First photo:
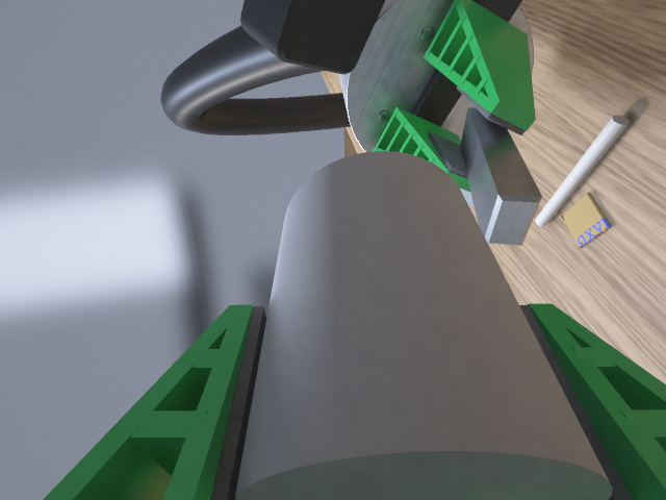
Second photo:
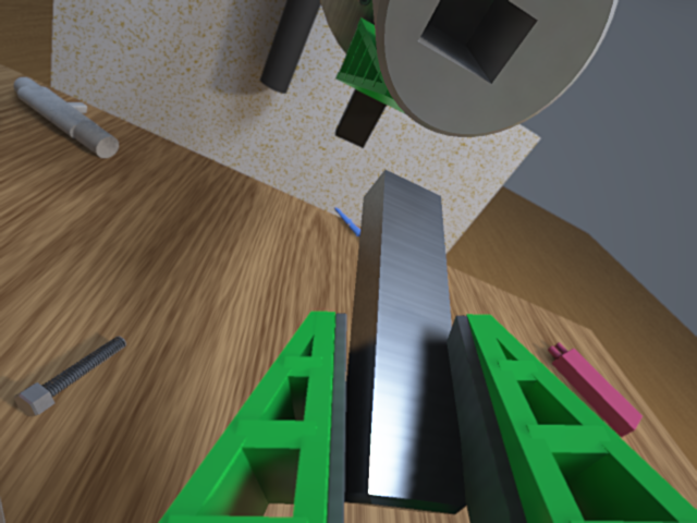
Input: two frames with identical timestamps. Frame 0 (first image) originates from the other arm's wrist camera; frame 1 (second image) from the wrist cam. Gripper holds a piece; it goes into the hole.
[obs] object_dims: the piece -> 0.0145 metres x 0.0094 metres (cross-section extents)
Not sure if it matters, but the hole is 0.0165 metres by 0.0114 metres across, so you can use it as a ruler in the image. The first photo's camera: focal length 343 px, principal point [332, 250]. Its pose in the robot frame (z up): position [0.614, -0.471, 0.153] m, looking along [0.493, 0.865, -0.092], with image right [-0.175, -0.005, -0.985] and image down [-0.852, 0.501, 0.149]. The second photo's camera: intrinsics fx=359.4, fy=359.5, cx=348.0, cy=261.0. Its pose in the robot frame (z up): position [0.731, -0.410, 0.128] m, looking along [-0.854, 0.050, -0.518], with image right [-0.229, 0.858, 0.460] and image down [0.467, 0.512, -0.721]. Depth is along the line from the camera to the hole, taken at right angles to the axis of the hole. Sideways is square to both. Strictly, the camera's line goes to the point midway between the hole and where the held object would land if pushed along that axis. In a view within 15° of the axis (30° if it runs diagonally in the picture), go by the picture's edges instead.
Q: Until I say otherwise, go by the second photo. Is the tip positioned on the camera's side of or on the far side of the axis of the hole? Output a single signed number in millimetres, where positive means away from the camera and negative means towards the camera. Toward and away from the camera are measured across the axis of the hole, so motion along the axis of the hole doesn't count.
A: 24
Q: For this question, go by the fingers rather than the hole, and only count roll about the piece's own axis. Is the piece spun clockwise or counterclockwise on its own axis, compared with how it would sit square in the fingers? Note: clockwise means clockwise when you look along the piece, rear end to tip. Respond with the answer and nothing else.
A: Clockwise
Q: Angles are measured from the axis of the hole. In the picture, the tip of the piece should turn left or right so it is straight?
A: left
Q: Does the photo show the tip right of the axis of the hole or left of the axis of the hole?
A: Left
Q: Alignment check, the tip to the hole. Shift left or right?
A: Right
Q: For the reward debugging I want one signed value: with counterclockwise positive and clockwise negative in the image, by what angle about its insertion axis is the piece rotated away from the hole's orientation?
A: -2°
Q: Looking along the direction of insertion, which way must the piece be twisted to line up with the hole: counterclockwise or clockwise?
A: counterclockwise
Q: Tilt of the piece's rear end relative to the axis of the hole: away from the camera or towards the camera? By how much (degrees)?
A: Away, 7 degrees
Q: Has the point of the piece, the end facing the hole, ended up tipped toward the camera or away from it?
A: Toward the camera
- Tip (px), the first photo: [511, 223]
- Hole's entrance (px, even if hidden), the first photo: [380, 222]
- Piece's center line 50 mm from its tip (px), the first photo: [480, 137]
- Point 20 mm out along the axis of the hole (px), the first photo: [372, 176]
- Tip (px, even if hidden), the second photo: [401, 193]
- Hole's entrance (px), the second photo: [476, 31]
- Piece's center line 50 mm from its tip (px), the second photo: [399, 434]
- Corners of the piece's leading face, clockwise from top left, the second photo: [386, 171], [434, 193], [415, 213], [369, 192]
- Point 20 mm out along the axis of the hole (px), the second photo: [509, 71]
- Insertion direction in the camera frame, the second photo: [0.03, -0.72, 0.70]
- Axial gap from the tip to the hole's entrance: 4 mm
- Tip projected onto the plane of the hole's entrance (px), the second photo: [400, 182]
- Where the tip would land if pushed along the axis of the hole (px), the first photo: [519, 235]
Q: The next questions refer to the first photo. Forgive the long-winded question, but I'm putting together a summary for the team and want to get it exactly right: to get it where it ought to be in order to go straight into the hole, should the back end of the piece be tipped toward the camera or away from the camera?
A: Toward
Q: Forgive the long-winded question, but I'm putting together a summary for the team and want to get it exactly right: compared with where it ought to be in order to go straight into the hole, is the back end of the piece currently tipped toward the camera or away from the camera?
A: Away
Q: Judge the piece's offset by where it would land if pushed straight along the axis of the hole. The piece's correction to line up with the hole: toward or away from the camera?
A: Toward
